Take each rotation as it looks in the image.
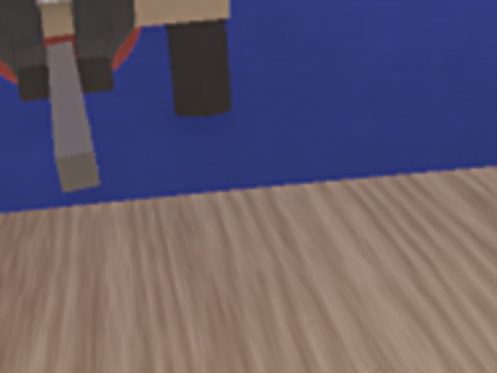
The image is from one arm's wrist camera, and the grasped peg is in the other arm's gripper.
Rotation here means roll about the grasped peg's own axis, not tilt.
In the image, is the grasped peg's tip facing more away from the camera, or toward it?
Toward
